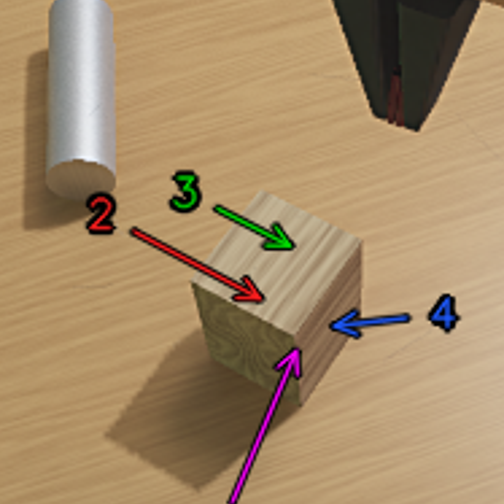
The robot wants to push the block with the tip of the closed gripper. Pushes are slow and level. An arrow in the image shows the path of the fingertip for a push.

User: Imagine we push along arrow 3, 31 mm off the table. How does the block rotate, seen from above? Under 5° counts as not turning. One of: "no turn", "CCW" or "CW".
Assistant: CW
